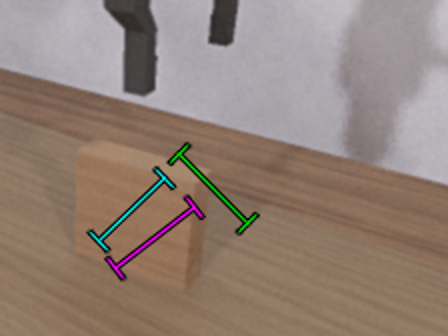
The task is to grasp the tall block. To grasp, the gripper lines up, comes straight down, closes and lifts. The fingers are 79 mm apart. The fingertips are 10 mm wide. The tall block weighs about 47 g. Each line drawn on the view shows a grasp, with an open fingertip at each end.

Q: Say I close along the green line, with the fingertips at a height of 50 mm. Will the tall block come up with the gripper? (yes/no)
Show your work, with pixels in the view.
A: Open fingertips: (179, 154) and (247, 223)
Way in: clear.
The fingers overlap it by 11 mm from their tips.
They meet a corner or a slope.
That's too steep for friction to hold.
Answer: no
